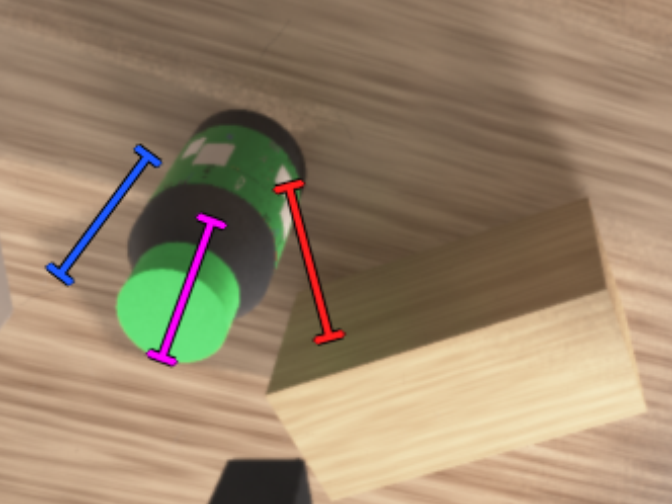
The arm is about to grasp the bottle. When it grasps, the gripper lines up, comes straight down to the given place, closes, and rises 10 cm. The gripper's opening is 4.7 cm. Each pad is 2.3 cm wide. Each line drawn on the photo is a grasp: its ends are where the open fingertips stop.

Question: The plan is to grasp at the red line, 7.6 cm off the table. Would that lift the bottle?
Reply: No.
